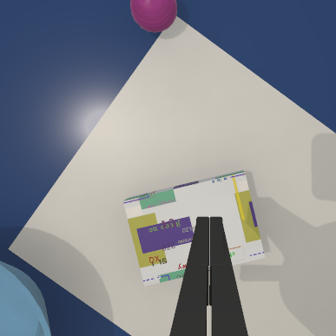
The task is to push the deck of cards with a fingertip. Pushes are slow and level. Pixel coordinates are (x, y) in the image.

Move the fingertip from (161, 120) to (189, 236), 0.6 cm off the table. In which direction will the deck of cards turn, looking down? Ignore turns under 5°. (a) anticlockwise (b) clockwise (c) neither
a
